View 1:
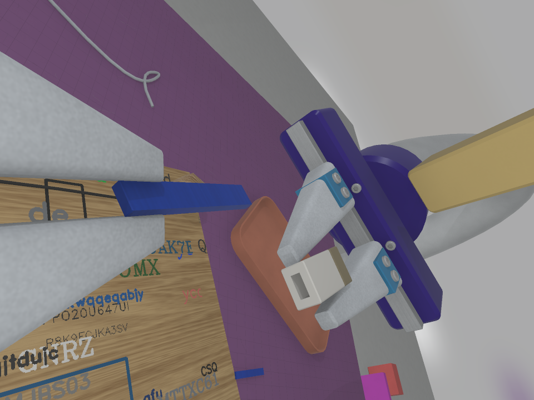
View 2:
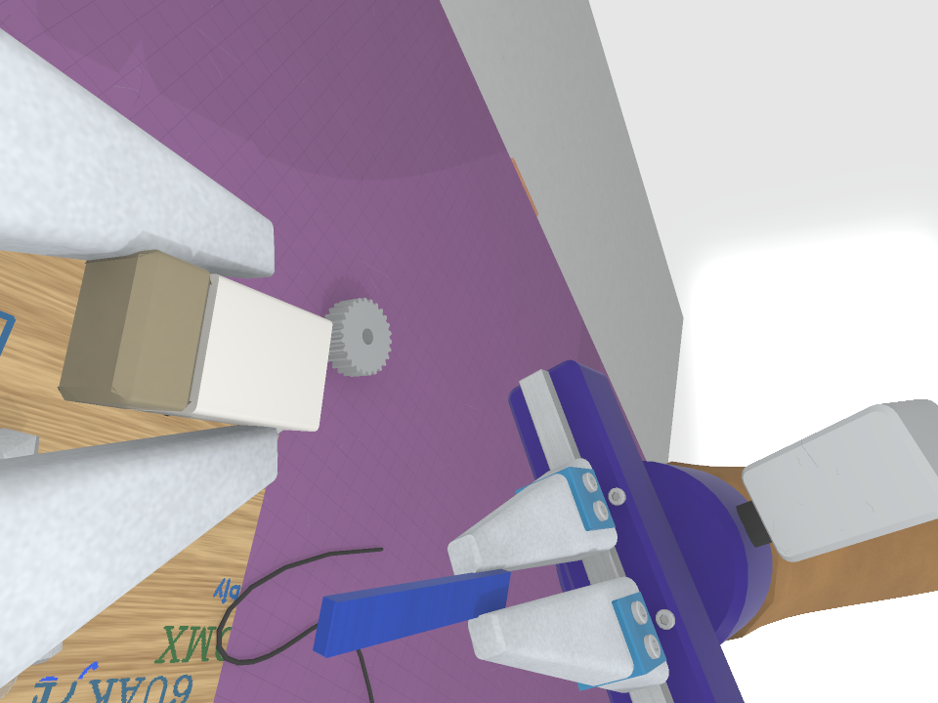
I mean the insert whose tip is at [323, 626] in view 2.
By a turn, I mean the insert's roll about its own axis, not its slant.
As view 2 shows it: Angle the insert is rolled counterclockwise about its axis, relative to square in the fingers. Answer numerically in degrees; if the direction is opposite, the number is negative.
-32
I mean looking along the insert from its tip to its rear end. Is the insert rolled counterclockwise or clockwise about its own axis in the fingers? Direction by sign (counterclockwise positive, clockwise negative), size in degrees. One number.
-32
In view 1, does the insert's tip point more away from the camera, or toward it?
away
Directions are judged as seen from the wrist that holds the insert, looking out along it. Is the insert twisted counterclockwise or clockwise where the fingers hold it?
counterclockwise
